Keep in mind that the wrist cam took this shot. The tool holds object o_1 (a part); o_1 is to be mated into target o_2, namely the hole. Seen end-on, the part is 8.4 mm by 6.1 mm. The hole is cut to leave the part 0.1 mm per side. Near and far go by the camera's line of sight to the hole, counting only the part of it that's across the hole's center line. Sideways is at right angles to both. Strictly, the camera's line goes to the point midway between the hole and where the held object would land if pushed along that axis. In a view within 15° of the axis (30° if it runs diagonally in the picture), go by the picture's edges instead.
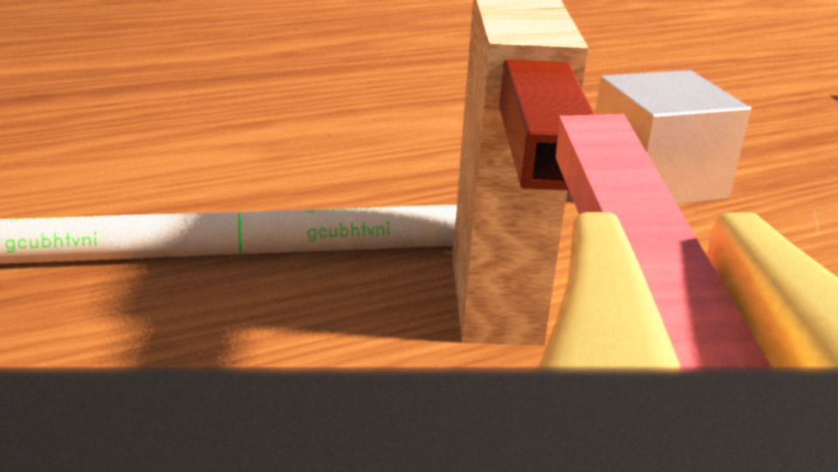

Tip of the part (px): (588, 135)
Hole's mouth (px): (562, 162)
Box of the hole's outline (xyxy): [531, 142, 594, 182]
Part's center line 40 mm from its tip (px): (683, 326)
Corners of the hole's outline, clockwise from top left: (536, 142), (594, 144), (588, 182), (531, 180)
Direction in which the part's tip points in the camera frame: [-0.08, -0.54, 0.84]
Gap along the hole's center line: 14 mm
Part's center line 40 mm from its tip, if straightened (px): (667, 306)
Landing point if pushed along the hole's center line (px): (571, 96)

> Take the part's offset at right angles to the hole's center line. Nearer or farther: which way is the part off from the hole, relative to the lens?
Nearer

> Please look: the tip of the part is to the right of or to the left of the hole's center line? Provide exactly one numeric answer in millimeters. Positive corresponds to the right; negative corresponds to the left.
5

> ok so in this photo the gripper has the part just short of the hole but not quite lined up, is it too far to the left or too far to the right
too far to the right

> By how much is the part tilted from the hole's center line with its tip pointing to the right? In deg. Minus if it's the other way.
-1

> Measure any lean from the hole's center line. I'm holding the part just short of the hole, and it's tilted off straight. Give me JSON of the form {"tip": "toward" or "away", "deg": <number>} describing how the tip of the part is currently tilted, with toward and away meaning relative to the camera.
{"tip": "toward", "deg": 4}

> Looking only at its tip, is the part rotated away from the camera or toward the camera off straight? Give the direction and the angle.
Toward the camera, 4°

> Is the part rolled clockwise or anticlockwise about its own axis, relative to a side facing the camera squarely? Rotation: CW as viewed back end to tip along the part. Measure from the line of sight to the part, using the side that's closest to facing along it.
Clockwise

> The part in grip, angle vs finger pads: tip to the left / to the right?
Left

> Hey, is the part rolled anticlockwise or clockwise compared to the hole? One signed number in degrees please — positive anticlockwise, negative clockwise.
3
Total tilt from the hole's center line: 4 deg
